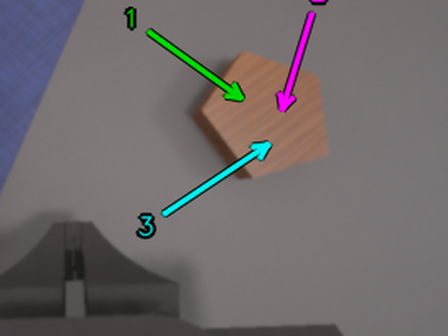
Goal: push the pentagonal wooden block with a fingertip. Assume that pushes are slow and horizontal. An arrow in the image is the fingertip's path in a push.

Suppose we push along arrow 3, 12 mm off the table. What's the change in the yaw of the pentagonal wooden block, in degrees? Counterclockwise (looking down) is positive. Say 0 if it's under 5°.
26
